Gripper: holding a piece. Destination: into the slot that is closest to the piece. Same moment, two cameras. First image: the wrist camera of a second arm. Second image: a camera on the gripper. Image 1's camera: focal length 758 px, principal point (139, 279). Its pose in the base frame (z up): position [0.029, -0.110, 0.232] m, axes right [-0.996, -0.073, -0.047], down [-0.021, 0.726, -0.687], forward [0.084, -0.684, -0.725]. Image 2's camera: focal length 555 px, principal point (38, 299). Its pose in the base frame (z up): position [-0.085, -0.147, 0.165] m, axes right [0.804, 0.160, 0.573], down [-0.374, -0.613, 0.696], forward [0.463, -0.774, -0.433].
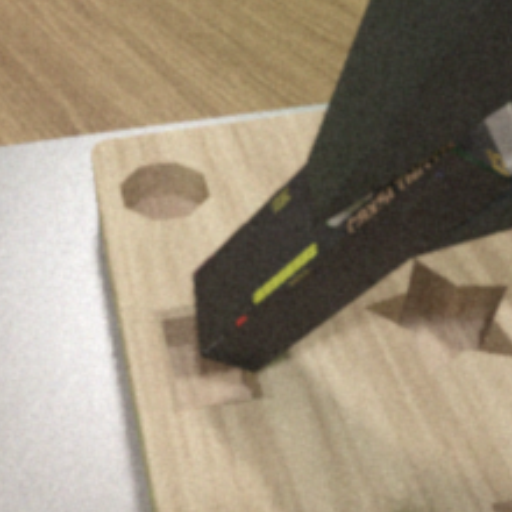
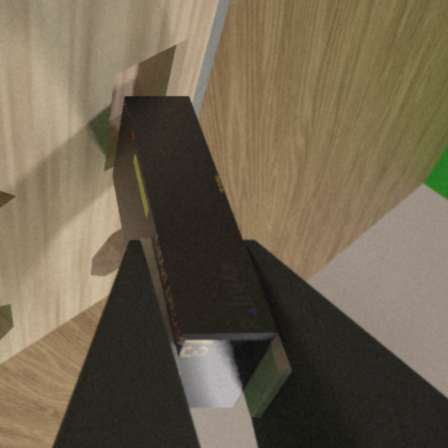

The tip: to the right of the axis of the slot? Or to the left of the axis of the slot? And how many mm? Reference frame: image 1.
right, 2.4 mm
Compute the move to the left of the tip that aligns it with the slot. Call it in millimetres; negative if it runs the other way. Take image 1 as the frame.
+2.4
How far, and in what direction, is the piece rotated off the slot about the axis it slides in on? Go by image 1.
6 degrees clockwise
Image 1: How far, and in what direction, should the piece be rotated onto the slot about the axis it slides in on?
6 degrees counterclockwise
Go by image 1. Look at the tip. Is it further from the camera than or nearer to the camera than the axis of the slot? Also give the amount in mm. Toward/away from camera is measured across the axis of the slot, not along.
further, 3.8 mm
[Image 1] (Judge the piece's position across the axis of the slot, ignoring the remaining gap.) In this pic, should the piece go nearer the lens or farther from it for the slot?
Nearer
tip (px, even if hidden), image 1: (221, 324)
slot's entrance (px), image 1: (210, 351)
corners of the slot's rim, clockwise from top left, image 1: (160, 315), (235, 303), (264, 391), (181, 405)
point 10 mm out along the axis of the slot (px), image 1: (210, 325)
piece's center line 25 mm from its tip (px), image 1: (286, 268)
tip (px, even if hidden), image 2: (147, 136)
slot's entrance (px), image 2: (143, 109)
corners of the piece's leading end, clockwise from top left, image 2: (126, 97), (185, 97), (166, 172), (114, 172)
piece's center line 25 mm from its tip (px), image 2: (163, 197)
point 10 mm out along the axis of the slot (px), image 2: (168, 130)
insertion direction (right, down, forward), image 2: [-0.57, -0.70, 0.43]
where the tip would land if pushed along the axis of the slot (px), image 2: (132, 123)
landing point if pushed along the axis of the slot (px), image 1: (220, 340)
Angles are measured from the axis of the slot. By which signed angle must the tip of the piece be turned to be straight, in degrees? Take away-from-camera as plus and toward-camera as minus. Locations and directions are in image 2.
-29°
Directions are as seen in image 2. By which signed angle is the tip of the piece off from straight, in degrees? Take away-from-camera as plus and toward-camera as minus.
+29°
